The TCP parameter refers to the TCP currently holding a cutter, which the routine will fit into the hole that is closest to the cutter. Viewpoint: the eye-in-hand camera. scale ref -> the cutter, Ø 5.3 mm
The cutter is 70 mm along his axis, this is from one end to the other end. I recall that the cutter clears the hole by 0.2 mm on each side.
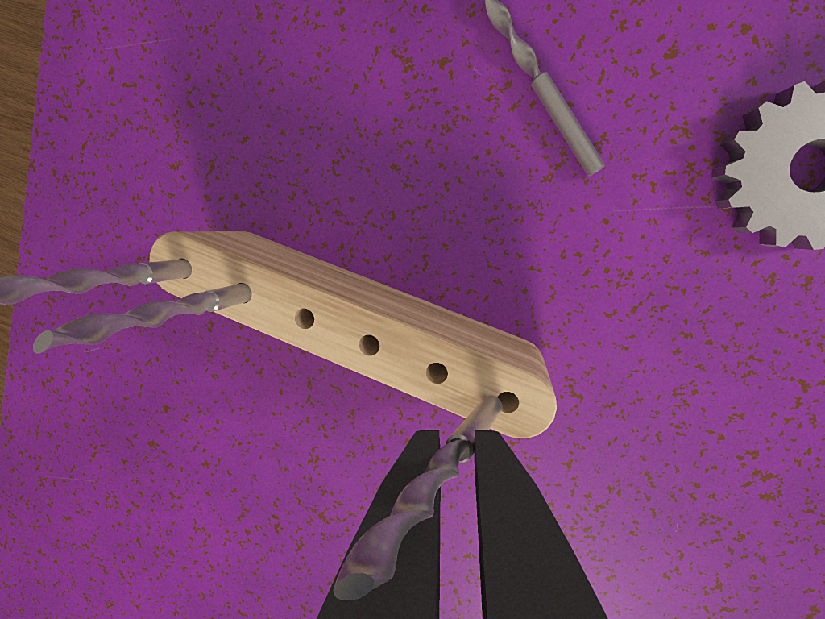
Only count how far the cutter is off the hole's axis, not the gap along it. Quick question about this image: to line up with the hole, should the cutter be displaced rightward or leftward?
It should be displaced rightward.

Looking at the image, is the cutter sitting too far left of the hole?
Yes

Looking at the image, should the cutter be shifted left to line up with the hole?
No

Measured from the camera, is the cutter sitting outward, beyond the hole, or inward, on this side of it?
Outward

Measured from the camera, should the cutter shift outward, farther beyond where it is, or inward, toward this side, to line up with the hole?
Inward

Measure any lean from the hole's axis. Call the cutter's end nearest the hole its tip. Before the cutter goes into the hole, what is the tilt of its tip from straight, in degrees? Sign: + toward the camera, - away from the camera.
-7.3°

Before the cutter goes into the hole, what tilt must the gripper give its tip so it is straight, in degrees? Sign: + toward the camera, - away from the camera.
+7.3°

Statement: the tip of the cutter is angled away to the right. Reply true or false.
true

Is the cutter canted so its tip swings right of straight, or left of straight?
Right

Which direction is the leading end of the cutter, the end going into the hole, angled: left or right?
right
